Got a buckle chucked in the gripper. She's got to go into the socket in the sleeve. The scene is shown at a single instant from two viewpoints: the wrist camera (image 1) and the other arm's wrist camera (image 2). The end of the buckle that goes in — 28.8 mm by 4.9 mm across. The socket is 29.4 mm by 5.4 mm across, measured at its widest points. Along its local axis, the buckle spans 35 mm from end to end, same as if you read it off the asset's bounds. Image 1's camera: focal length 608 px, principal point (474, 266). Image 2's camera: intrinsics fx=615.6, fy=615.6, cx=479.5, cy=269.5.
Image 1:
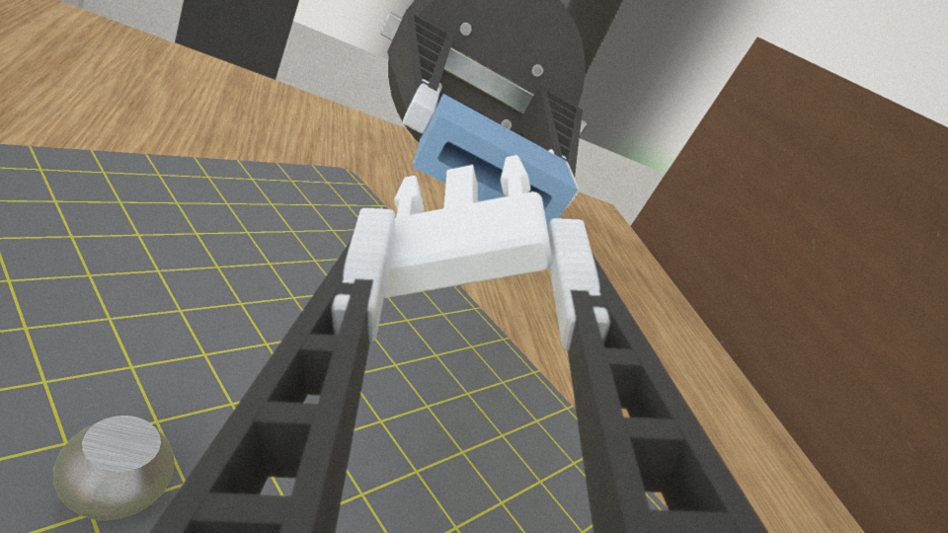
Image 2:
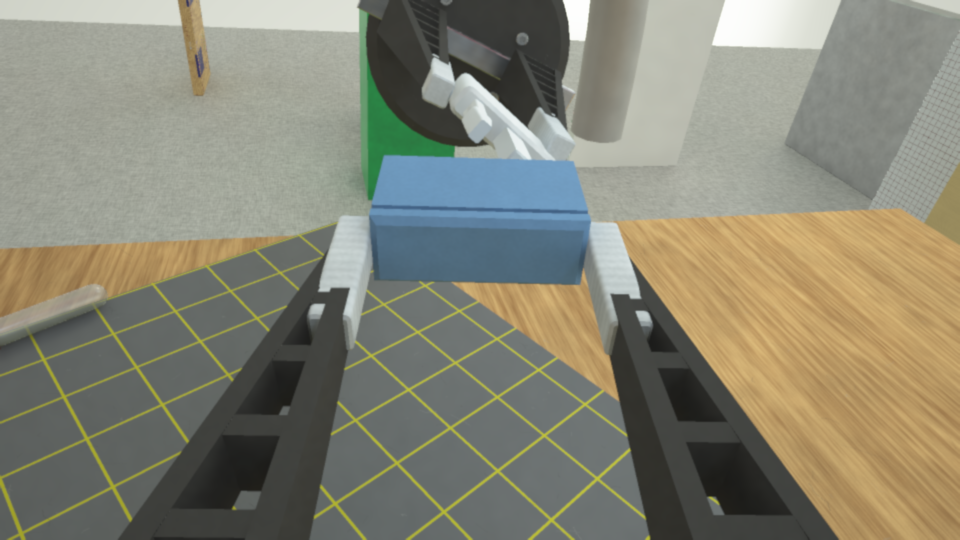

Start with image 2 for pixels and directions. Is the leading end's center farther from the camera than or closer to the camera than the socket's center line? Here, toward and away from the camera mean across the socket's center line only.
farther
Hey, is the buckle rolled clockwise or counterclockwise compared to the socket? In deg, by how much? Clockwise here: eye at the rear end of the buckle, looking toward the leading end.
41° counterclockwise
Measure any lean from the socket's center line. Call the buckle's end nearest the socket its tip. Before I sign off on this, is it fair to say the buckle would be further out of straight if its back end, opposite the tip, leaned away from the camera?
Yes
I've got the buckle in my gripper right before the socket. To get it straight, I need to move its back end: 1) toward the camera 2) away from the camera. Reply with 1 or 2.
1
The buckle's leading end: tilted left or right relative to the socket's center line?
right
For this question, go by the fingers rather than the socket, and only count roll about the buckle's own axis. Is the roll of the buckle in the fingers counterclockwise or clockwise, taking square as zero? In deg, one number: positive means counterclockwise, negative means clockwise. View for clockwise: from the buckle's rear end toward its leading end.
16
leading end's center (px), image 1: (462, 176)
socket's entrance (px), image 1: (495, 178)
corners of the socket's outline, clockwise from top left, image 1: (446, 140), (553, 196), (541, 214), (436, 159)
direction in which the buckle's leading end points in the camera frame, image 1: [0.00, -0.60, 0.80]
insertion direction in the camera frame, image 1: [0.00, -0.47, 0.88]
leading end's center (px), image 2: (518, 165)
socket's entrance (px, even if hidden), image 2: (478, 188)
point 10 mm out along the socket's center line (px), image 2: (477, 166)
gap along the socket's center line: 11 mm
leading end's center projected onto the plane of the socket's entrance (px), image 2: (521, 189)
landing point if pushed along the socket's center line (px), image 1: (463, 160)
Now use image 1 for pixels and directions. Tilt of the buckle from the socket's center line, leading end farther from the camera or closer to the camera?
closer
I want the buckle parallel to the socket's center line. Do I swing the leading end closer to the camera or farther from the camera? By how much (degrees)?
9° farther
